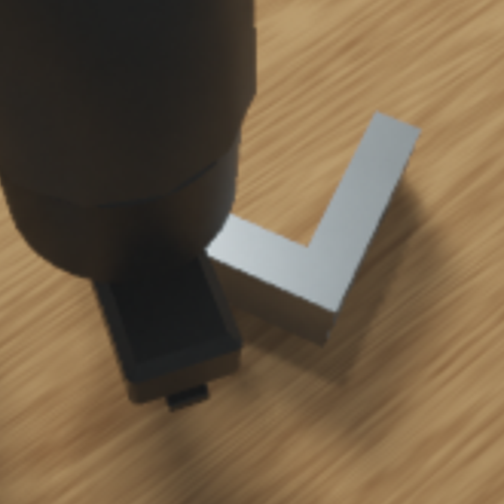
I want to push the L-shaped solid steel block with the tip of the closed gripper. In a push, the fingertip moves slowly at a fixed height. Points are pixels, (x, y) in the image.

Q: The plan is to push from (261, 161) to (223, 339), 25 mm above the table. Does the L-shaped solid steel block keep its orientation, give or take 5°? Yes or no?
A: No
